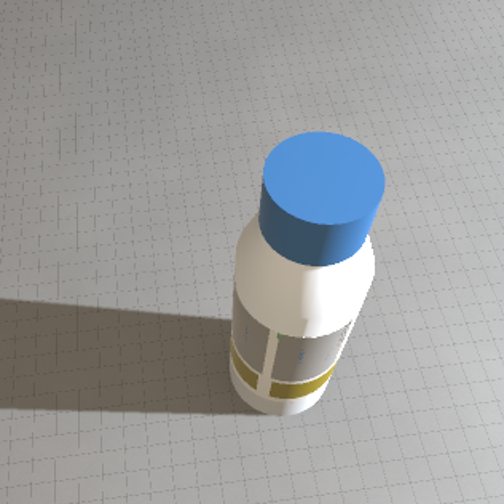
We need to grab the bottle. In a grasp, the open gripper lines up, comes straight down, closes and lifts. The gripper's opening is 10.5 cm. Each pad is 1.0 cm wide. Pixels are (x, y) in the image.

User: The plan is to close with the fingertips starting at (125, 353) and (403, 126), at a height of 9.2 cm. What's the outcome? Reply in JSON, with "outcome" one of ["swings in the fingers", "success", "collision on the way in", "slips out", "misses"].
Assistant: {"outcome": "success"}
